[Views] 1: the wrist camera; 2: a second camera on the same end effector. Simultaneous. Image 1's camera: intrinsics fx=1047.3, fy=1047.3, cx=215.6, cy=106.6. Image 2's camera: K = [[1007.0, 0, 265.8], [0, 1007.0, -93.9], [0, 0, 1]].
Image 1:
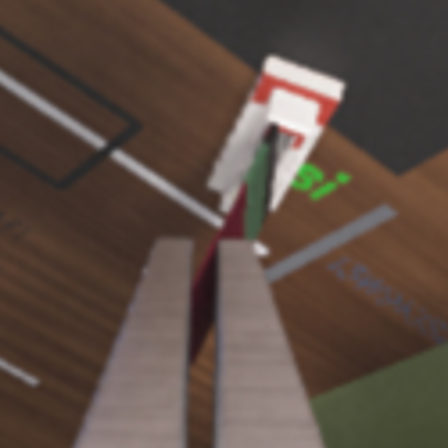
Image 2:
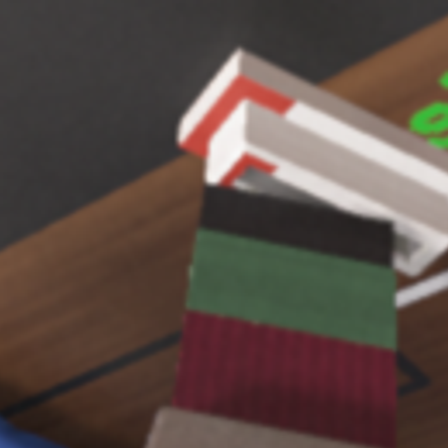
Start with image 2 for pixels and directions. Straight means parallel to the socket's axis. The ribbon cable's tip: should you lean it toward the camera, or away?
away
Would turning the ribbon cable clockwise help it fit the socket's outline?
Yes.
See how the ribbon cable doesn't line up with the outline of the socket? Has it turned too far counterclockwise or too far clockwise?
counterclockwise
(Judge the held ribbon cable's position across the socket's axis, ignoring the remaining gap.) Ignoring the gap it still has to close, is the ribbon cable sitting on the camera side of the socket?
Yes
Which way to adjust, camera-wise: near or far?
Far.
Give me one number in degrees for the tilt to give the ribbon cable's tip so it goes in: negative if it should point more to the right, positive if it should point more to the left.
+3°
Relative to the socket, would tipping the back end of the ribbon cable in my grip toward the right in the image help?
Yes
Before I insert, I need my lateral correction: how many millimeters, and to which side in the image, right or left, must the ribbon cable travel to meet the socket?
2.6 mm, right
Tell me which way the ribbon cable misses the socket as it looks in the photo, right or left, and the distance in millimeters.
Left, 2.6 millimeters
